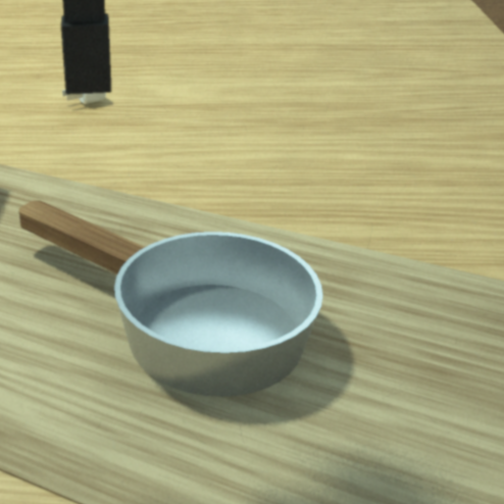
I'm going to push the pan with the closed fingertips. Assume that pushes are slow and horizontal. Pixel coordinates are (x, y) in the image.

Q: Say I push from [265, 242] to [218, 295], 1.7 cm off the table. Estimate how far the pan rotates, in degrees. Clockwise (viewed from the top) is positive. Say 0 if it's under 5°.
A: 0
